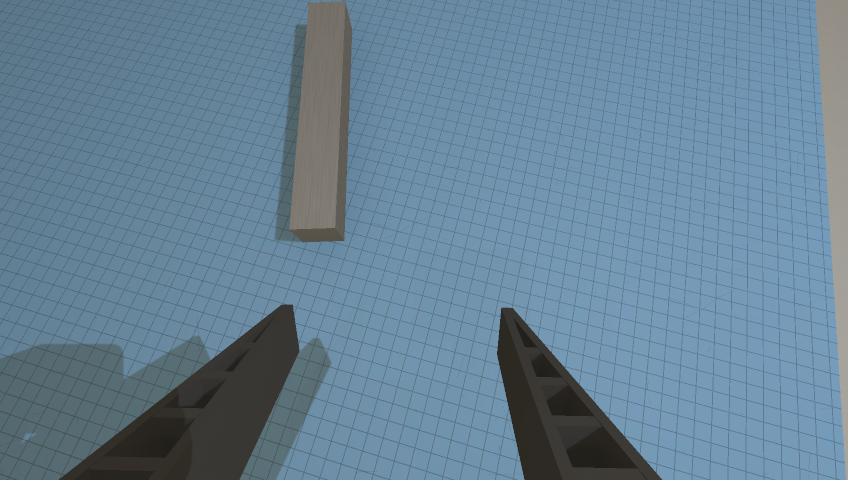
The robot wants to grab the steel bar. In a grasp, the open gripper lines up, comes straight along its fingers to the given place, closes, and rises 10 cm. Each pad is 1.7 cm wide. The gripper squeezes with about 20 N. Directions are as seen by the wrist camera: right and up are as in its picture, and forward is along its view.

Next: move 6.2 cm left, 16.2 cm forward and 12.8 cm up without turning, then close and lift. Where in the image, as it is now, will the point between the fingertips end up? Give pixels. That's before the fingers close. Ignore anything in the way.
[328, 102]

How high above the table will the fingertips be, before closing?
1.0 cm

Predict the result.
It's held firmly, and lifts cleanly.
